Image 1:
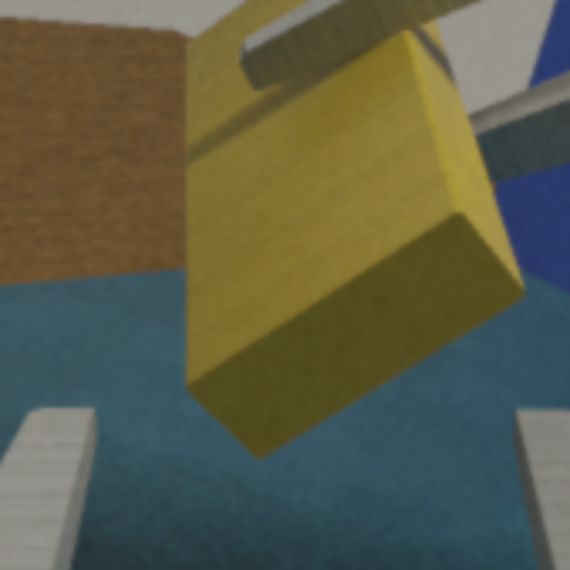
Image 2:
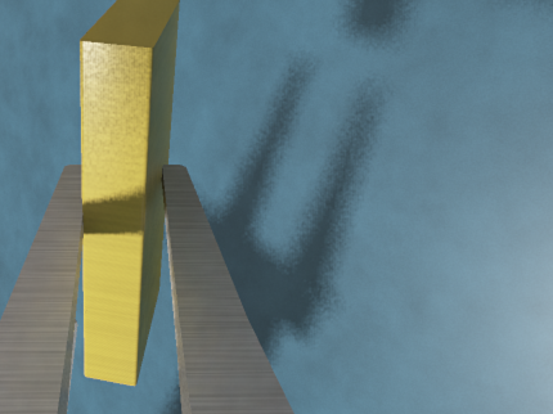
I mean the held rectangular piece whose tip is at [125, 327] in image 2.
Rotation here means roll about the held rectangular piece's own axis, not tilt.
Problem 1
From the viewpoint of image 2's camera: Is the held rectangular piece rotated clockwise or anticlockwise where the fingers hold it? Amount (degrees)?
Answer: Clockwise, 12°
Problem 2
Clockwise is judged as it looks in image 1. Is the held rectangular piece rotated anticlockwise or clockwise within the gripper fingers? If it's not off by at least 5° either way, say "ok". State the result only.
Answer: Anticlockwise
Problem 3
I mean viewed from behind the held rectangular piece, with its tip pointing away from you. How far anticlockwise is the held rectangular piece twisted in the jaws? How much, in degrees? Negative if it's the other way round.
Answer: -12
